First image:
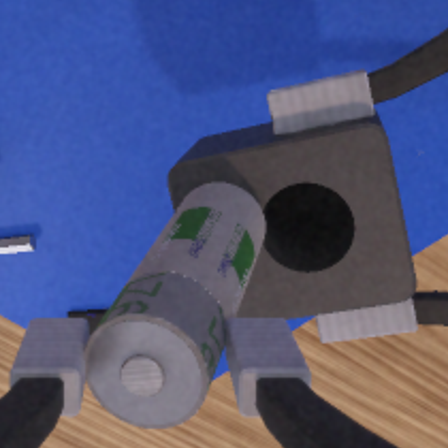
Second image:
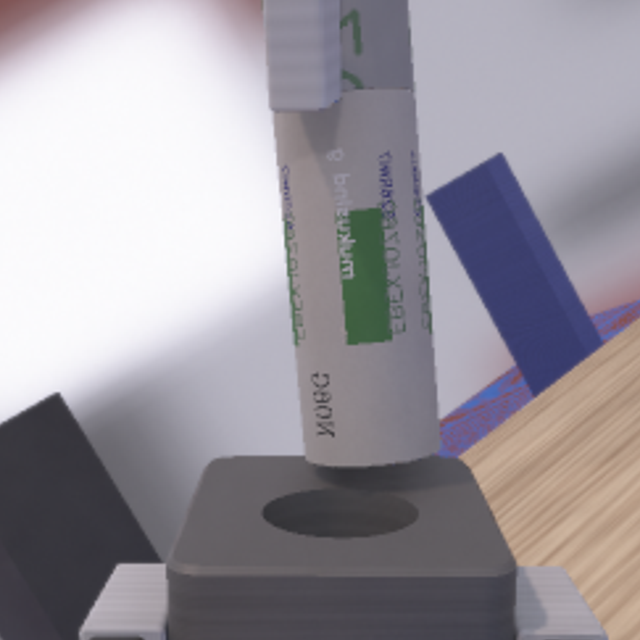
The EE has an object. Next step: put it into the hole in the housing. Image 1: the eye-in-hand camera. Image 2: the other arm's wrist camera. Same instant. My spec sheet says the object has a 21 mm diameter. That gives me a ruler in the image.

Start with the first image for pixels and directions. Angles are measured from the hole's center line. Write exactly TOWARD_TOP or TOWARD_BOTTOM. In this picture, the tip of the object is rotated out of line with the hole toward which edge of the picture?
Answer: TOWARD_TOP
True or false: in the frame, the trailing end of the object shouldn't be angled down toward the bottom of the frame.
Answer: True
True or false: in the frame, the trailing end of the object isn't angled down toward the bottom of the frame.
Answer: False
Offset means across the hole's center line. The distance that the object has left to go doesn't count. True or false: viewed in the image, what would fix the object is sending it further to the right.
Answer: True
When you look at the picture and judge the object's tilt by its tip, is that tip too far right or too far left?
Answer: The tip is too far right.
